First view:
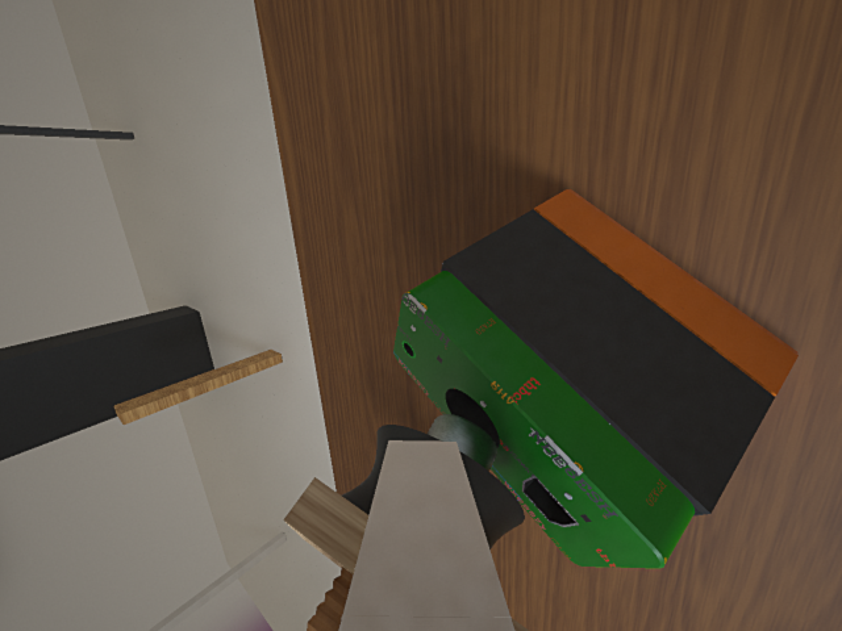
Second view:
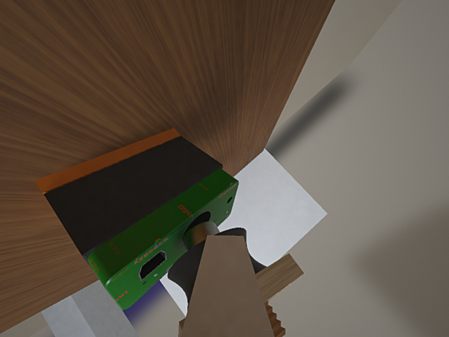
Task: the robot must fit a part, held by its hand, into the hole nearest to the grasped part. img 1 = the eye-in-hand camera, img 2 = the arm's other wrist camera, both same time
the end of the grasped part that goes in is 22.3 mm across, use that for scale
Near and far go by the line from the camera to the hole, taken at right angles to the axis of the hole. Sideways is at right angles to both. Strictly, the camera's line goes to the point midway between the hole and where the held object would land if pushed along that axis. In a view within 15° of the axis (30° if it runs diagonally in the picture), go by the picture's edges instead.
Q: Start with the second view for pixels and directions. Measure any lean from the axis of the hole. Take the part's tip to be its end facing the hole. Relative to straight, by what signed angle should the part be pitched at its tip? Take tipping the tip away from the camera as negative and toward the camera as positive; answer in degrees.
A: +5°

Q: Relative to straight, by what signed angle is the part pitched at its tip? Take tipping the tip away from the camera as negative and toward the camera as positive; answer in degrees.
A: -5°

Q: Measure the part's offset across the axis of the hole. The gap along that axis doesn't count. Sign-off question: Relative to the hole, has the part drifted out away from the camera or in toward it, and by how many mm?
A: In toward the camera, 2.7 mm
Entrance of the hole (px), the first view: (470, 419)
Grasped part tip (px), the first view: (466, 435)
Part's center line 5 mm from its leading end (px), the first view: (459, 448)
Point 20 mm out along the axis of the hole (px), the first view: (425, 459)
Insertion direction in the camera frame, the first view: [0.75, -0.49, 0.45]
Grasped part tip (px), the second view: (199, 232)
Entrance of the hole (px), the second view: (197, 226)
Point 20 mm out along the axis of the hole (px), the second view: (220, 248)
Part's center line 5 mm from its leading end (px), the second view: (202, 239)
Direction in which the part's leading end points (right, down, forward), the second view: [-0.49, -0.66, 0.57]
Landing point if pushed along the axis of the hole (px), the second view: (194, 227)
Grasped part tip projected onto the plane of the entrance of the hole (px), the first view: (475, 427)

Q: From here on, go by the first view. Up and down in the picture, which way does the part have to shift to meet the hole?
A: Up

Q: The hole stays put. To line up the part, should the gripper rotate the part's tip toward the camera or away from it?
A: Rotate the tip 4° toward the camera.

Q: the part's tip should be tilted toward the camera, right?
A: yes
